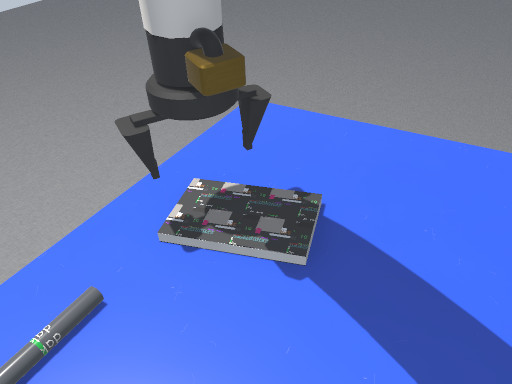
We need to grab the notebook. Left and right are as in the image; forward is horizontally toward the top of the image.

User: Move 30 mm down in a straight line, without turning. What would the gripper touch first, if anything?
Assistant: Nothing
